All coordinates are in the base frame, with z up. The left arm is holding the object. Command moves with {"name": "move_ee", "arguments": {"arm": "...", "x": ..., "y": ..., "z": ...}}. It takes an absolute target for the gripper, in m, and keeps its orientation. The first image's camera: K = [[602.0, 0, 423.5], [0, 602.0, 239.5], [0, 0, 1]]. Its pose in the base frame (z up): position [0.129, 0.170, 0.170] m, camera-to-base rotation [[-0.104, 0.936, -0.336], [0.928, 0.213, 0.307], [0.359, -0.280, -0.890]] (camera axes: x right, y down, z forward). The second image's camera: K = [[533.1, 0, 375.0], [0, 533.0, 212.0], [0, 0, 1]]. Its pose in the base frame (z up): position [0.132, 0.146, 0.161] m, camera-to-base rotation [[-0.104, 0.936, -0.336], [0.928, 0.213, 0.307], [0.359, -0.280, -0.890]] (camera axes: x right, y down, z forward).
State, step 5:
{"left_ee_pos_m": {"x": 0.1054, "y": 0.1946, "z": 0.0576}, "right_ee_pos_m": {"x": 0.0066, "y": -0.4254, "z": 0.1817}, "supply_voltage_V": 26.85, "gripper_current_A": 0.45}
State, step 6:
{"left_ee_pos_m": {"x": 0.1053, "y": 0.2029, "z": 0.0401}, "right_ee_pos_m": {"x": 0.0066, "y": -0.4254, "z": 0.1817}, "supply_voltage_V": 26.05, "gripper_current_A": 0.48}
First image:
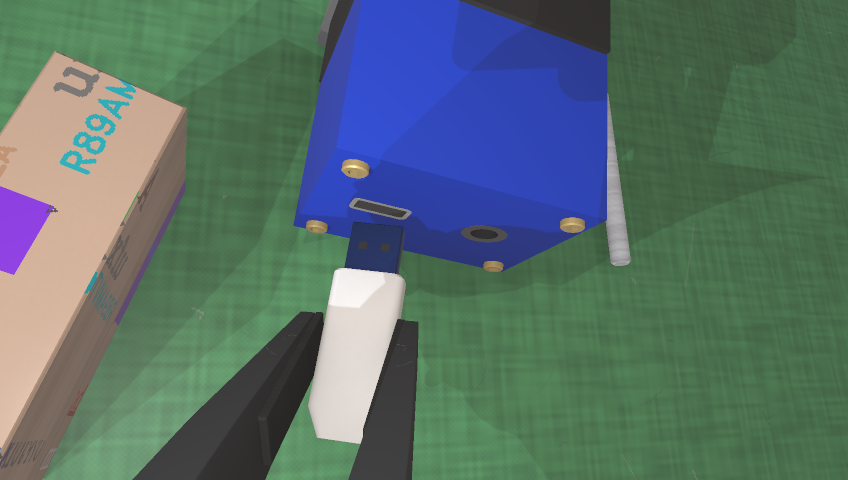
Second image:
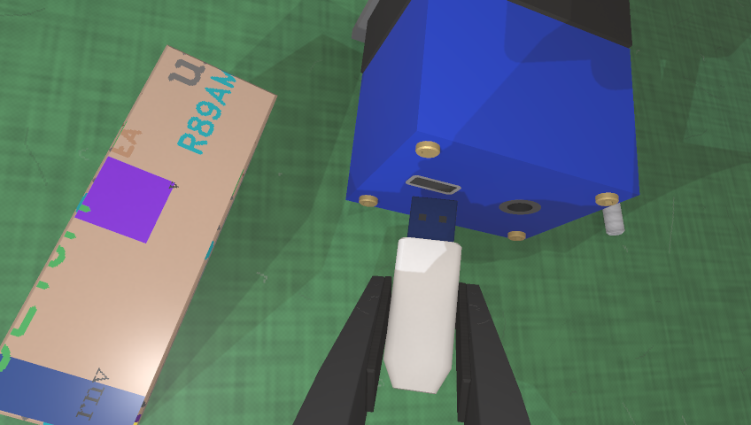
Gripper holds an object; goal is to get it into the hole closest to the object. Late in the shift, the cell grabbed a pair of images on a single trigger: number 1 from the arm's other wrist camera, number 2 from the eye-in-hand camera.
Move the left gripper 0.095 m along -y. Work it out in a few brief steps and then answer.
Now at {"x": 0.1053, "y": 0.2029, "z": 0.0401}
Move by {"x": 0.0000, "y": -0.0950, "z": 0.0000}
x: 0.1053 + 0.0000 = 0.1053
y: 0.2029 - 0.0950 = 0.1079
z: 0.0401 + 0.0000 = 0.0401
Answer: {"name": "move_ee", "arguments": {"arm": "left", "x": 0.1053, "y": 0.1079, "z": 0.0401}}

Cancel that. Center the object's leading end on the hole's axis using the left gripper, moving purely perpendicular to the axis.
{"name": "move_ee", "arguments": {"arm": "left", "x": 0.1053, "y": 0.2029, "z": 0.0386}}

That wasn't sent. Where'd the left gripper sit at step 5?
{"x": 0.1054, "y": 0.1946, "z": 0.0576}

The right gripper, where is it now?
{"x": 0.0066, "y": -0.4254, "z": 0.1817}
